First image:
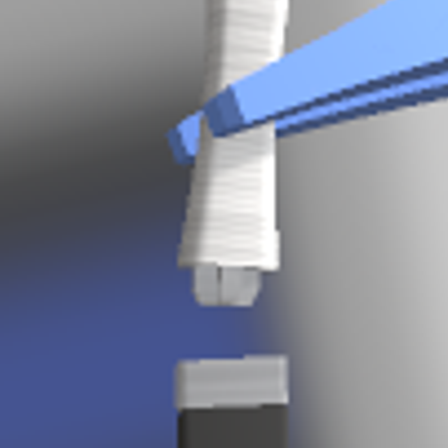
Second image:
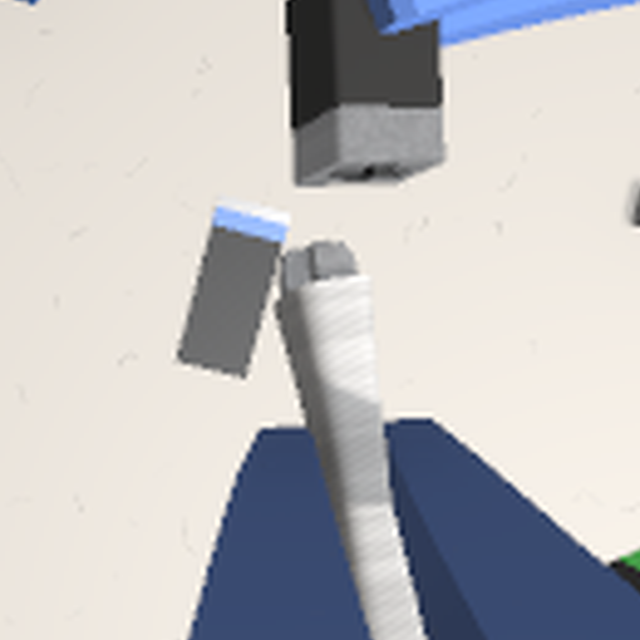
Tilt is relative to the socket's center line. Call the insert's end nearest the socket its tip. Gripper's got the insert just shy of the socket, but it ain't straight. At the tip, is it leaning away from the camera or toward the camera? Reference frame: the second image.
Away
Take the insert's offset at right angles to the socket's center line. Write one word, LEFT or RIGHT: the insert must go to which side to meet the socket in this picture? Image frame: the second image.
RIGHT
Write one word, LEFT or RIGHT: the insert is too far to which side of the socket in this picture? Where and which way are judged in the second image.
LEFT
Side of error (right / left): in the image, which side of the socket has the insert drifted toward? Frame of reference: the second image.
Left
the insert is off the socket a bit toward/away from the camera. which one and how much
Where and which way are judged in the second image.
toward, 3.7 mm
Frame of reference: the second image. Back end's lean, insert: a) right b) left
a
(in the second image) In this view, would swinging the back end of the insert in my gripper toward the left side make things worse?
No
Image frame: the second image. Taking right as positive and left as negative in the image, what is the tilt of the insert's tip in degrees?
-7°
